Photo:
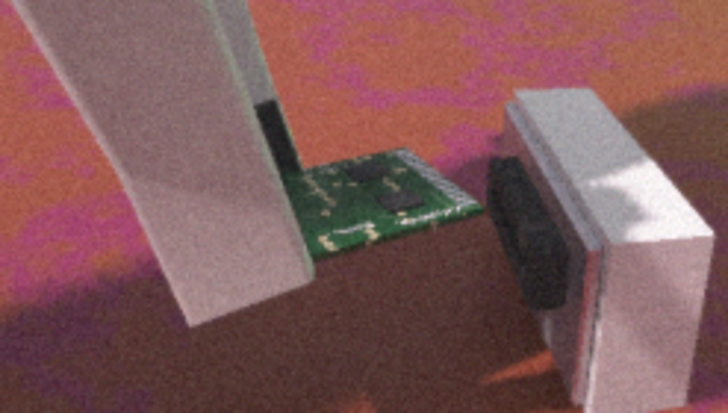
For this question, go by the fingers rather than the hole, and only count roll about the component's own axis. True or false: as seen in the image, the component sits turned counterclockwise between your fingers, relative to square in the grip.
False
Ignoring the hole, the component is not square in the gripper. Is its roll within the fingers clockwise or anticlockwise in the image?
Clockwise
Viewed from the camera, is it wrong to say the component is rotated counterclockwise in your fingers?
Yes
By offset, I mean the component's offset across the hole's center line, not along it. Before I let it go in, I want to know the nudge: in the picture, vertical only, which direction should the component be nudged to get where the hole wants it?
Down
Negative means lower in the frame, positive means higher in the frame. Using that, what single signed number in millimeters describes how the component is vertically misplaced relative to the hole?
+11 mm
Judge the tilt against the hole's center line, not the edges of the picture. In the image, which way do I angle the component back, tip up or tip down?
Tip down
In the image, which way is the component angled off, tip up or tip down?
Tip up
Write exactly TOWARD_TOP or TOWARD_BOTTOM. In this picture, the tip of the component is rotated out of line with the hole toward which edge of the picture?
TOWARD_TOP
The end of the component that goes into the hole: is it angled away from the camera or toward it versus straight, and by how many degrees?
Away from the camera, 20°
